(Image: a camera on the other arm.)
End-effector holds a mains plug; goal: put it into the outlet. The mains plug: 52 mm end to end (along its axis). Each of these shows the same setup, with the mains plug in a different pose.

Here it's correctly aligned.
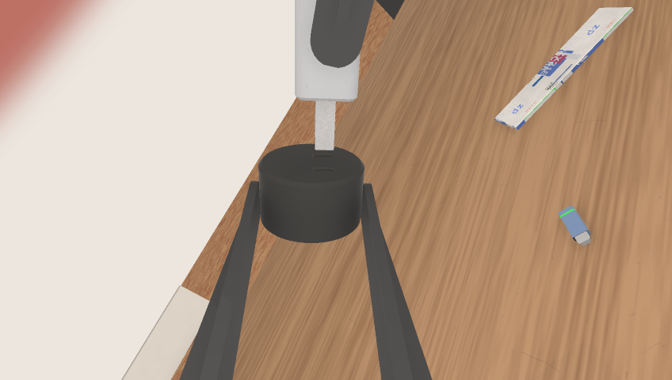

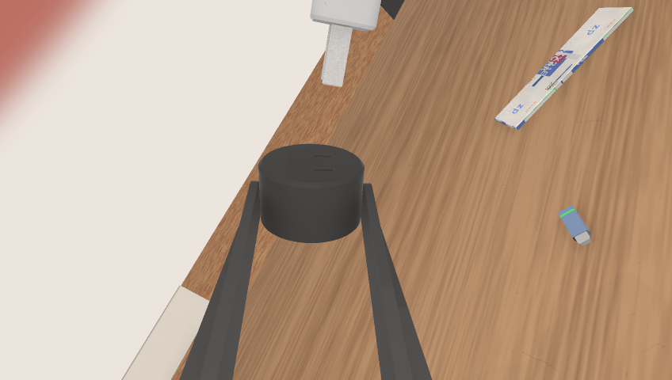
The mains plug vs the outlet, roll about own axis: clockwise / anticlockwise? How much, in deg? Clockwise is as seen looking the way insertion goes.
0.0 deg
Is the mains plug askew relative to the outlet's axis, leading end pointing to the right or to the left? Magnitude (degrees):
Left, 7.7 deg
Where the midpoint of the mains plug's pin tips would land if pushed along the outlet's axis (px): [327, 163]
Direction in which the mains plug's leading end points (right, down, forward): [-0.18, 0.93, 0.33]

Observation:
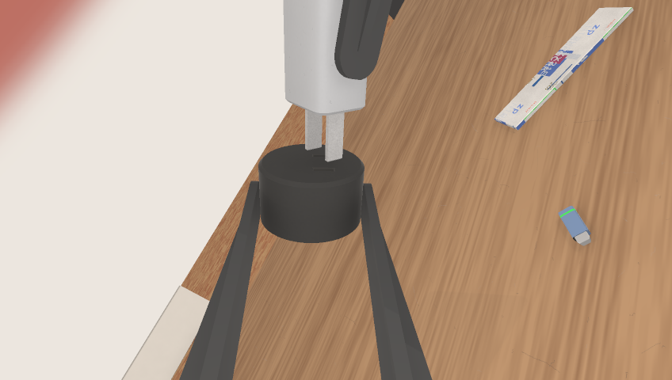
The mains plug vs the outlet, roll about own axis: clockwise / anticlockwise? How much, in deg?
Anticlockwise, 33.3 deg
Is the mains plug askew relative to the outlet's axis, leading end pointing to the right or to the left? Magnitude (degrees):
Right, 0.5 deg
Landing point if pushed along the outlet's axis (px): [323, 162]
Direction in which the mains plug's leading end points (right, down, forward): [-0.03, 0.89, 0.45]

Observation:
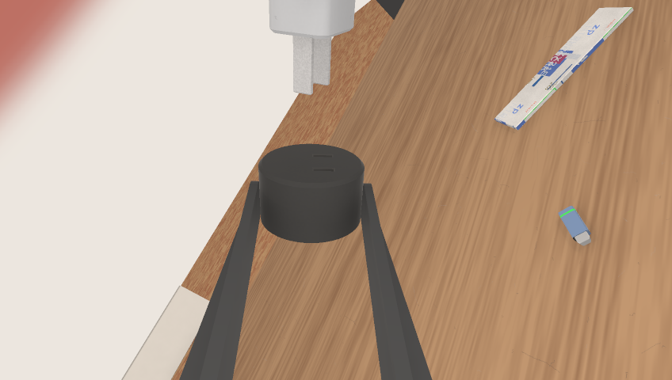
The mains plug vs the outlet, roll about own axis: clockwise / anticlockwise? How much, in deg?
Clockwise, 26.6 deg
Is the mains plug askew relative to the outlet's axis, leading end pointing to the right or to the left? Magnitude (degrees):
Left, 0.2 deg
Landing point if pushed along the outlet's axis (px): [310, 162]
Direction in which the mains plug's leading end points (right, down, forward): [-0.05, 0.87, 0.50]

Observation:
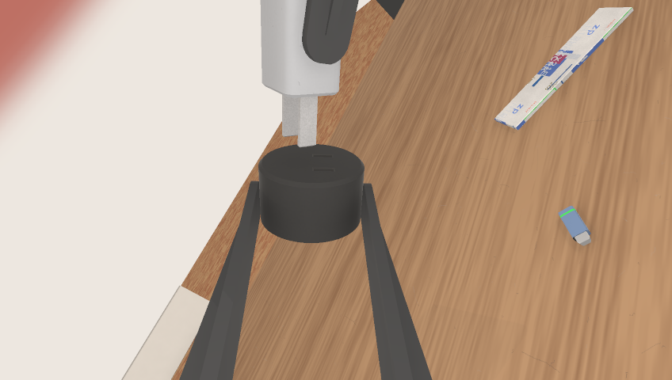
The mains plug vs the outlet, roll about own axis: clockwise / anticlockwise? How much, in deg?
Anticlockwise, 27.9 deg
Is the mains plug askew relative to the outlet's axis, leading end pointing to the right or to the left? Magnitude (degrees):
Left, 0.8 deg
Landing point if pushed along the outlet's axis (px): [298, 159]
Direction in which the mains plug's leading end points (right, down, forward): [-0.06, 0.91, 0.41]

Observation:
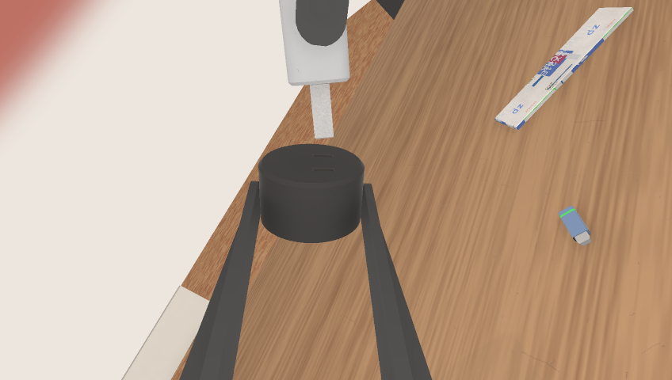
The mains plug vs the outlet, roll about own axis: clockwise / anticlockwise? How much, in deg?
0.0 deg
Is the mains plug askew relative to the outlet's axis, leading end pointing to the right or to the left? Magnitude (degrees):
Right, 6.9 deg
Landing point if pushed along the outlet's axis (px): [323, 162]
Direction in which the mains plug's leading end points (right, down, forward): [0.08, 0.95, 0.31]

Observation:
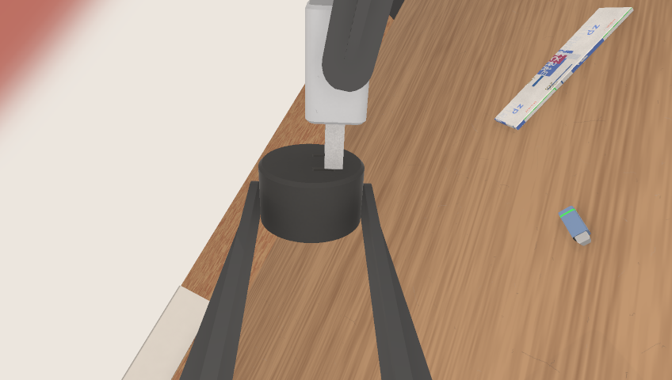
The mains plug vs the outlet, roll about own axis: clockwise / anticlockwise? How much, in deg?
Clockwise, 1.7 deg
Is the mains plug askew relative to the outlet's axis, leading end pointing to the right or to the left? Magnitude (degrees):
Right, 0.3 deg
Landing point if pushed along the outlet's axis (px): [333, 162]
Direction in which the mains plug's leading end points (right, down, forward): [-0.04, 0.87, 0.49]

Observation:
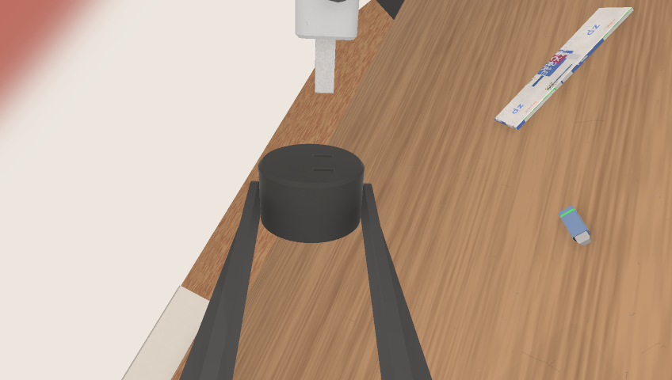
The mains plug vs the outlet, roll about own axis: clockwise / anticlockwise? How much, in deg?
0.0 deg
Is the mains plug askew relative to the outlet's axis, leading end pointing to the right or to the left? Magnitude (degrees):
0.0 deg
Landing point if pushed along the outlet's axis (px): [321, 151]
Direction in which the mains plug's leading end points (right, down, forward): [-0.04, 0.89, 0.45]
